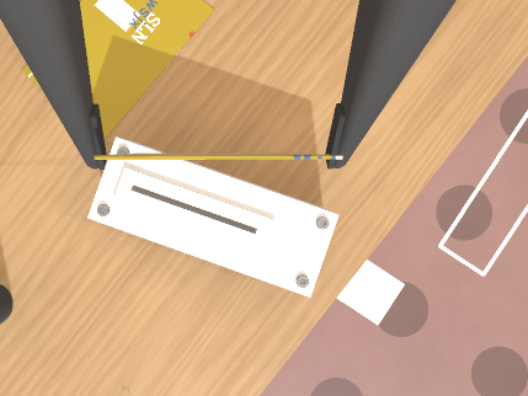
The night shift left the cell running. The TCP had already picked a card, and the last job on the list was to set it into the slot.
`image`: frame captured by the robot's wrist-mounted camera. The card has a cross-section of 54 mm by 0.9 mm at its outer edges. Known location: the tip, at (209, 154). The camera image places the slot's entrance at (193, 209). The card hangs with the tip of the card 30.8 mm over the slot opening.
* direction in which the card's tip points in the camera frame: [-0.01, 0.00, 1.00]
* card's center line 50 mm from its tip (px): (213, 155)
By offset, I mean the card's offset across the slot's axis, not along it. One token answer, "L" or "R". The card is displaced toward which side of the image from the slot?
R
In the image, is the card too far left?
No
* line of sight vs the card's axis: 1 degree
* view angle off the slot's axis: 6 degrees
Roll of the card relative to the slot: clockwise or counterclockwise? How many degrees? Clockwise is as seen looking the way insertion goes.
counterclockwise, 19 degrees
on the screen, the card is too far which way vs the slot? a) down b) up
b
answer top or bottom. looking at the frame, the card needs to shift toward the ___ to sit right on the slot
bottom
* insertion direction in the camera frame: [0.04, 0.02, 1.00]
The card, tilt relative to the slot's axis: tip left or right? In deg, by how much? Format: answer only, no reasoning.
left, 3 degrees
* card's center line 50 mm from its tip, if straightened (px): (204, 151)
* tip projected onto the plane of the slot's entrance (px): (211, 155)
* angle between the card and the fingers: 46 degrees
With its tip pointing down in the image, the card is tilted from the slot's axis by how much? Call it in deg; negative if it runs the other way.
-1
